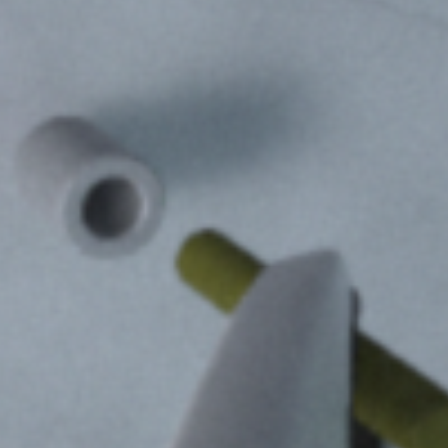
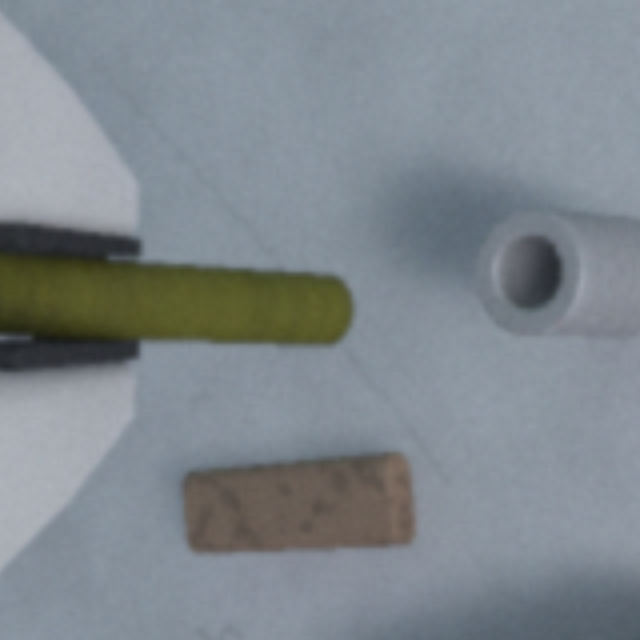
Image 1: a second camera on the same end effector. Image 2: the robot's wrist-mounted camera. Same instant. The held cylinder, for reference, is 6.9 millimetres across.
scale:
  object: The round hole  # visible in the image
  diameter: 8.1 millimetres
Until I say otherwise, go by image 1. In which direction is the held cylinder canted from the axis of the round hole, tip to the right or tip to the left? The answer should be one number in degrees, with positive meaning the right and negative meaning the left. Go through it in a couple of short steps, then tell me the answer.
Tip at [201, 257]
50 mm back along its center line: [439, 432]
If it were straight, that would be at [421, 435]
The difference has a component of 19.6 px to the right
At about 10.13 px/mm, that's 19.6 / 10.13 = 1.9 mm
Its tail end leans asin(1.9 / 50) = 2° that way, so its tip points to the left
So: -2
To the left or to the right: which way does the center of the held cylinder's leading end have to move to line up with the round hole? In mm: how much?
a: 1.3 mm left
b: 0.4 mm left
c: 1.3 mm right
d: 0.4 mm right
c
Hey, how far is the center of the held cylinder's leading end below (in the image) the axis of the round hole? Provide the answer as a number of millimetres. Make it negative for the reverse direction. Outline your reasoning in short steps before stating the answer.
Tip at [201, 257], round hole at [114, 208]
Gap along the axis ≈ 31.8 mm
Pushed straight in, it lands at [101, 175]
Its miss has a component of 34.6 px toward the top of the picture
Scale that way ≈ 7.63 px/mm
Offset = 34.6 / 7.63 = 4.5 mm
So: -4.5
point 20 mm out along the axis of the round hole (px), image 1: [174, 259]
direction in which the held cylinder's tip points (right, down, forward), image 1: [-0.52, -0.32, 0.79]
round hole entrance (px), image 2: [526, 271]
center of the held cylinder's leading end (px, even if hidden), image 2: [331, 310]
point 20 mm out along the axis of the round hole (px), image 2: [410, 265]
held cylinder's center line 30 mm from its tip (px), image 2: [89, 298]
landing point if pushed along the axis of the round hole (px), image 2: [524, 315]
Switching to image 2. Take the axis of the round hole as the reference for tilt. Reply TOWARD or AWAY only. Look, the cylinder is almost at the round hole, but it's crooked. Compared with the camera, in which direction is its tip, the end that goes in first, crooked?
TOWARD
